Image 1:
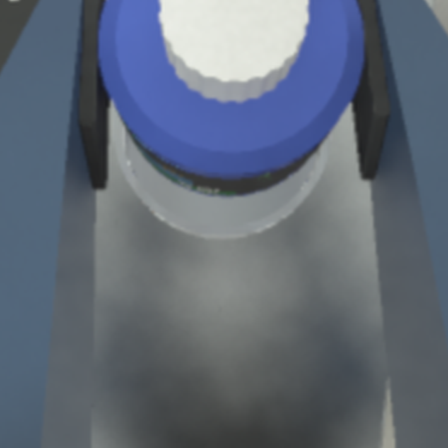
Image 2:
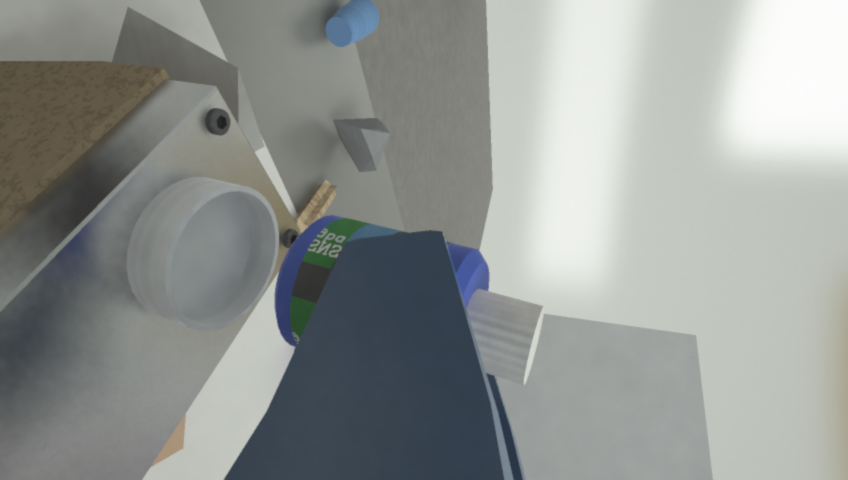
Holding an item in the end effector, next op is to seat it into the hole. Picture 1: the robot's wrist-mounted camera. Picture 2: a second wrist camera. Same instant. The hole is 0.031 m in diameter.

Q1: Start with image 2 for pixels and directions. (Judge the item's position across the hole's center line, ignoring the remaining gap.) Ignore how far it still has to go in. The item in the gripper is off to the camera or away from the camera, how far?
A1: Away from the camera, 0.6 mm.
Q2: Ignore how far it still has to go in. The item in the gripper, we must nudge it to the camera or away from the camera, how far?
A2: To the camera, 0.6 mm.
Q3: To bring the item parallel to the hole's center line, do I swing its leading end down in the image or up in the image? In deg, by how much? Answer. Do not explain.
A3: 0 deg
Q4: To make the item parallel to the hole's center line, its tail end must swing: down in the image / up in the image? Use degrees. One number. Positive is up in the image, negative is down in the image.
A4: 0
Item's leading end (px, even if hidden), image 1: [227, 91]
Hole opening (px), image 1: [222, 122]
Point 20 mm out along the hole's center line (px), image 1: [224, 101]
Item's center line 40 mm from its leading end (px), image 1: [232, 24]
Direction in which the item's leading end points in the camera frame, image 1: [-0.02, 0.29, 0.96]
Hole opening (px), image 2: [230, 258]
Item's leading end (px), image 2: [312, 278]
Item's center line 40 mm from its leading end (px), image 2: [496, 334]
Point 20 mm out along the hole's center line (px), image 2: [303, 280]
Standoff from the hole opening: 21.7 mm
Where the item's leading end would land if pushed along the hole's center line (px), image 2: [233, 255]
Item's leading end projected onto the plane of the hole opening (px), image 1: [225, 115]
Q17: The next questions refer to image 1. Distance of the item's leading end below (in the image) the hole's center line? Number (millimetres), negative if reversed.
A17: -1.1
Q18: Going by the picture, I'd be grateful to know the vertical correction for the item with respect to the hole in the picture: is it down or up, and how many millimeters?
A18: Down, 1.1 mm
